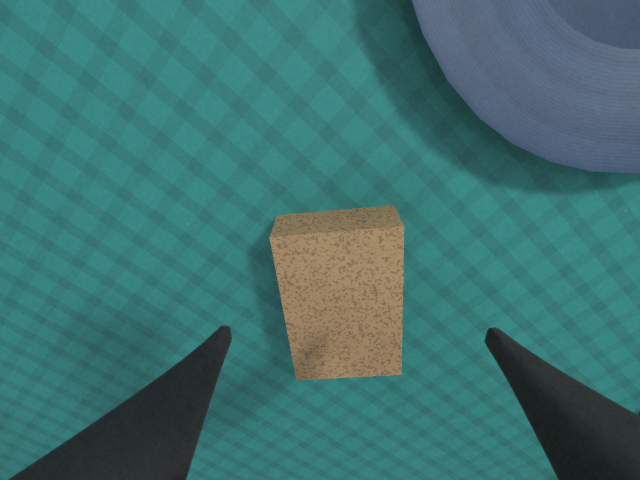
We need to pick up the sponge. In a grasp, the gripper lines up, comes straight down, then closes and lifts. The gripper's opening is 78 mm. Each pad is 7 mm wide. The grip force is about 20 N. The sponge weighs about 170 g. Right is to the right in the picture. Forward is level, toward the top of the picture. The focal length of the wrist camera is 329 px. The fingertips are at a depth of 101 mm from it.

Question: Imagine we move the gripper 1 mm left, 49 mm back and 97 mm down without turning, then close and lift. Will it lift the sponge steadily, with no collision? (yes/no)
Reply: yes
